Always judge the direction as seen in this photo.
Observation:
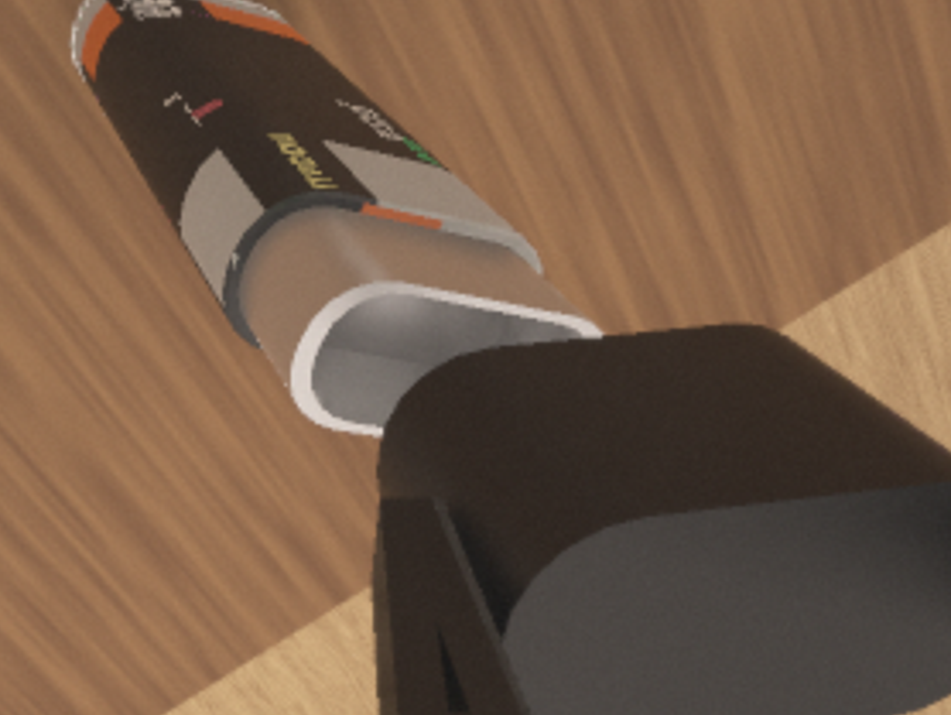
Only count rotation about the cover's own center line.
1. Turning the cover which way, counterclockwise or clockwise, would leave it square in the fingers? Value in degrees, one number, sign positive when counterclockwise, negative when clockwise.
-2
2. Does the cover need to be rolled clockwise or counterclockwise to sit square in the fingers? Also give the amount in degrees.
Clockwise, 2°
